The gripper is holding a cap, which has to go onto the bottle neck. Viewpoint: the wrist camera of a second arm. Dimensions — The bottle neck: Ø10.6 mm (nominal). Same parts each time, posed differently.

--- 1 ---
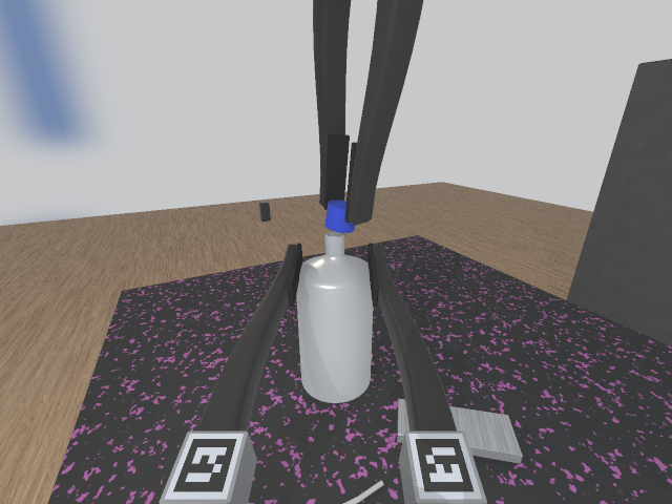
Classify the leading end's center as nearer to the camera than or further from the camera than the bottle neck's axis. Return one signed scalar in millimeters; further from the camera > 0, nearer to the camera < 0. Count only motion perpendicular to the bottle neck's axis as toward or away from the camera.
1.8
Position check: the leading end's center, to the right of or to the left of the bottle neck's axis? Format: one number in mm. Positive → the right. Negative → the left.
2.8
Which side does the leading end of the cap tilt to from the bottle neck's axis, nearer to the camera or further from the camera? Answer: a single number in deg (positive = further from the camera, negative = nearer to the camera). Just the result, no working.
4
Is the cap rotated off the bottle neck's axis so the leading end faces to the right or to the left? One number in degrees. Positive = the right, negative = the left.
-10
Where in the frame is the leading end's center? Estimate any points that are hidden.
[339, 227]
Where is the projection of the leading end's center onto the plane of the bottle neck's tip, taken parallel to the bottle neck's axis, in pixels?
[339, 233]

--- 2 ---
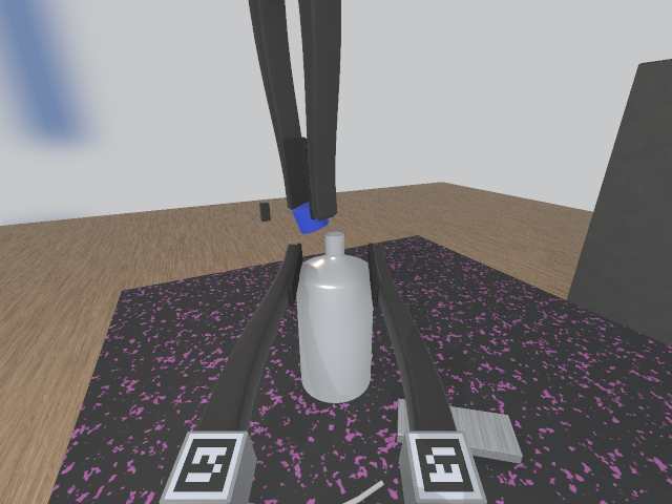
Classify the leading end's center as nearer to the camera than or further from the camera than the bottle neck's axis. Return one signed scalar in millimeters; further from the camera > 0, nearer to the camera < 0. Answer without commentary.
3.9
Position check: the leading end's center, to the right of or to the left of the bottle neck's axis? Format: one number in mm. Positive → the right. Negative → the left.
-10.7
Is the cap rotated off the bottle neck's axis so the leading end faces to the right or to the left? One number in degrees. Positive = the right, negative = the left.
20
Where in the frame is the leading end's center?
[315, 227]
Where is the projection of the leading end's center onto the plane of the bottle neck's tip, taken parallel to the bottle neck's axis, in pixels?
[315, 232]

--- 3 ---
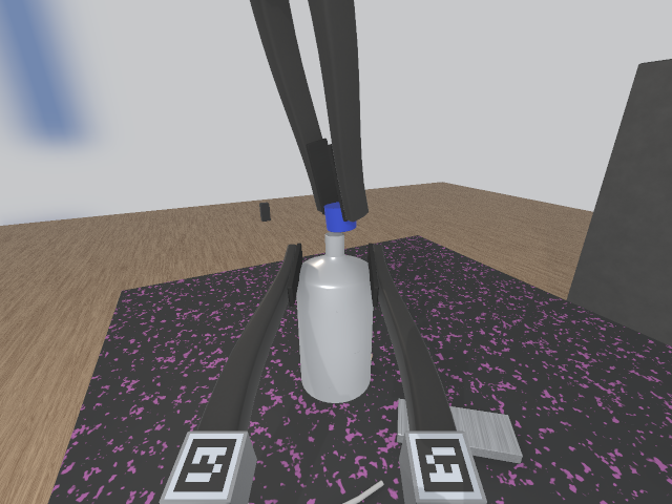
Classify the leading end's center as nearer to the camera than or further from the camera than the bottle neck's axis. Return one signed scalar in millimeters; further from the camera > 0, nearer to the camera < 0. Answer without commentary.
4.3
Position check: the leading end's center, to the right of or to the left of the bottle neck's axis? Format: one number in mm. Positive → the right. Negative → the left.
4.0
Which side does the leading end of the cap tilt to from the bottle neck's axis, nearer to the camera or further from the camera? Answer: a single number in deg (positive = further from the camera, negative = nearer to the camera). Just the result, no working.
0
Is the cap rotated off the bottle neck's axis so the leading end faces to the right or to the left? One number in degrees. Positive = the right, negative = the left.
6
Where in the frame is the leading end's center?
[341, 228]
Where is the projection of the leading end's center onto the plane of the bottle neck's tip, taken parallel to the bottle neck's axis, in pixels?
[341, 231]

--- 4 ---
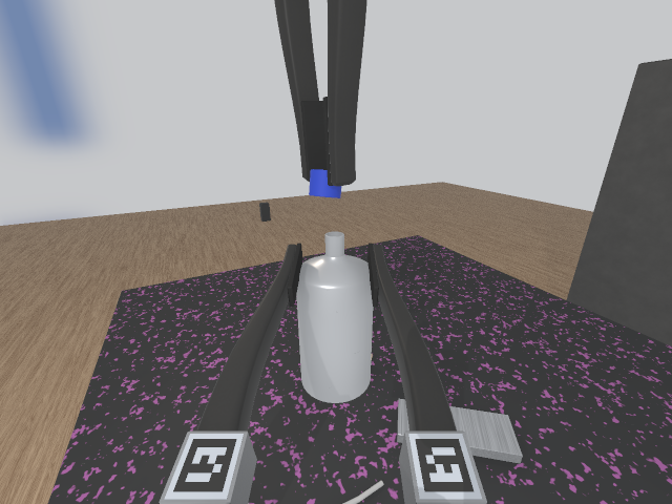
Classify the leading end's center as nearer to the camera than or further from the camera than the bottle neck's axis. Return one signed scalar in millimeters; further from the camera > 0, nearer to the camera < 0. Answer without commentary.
0.3
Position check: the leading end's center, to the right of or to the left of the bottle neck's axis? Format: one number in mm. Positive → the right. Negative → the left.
-5.0
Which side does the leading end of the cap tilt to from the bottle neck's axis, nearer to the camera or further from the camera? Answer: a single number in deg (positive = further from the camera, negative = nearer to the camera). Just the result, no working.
-9
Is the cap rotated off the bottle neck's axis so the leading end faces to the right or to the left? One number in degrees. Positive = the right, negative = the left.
-6
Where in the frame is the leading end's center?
[324, 196]
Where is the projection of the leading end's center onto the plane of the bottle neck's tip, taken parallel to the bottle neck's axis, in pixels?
[325, 234]
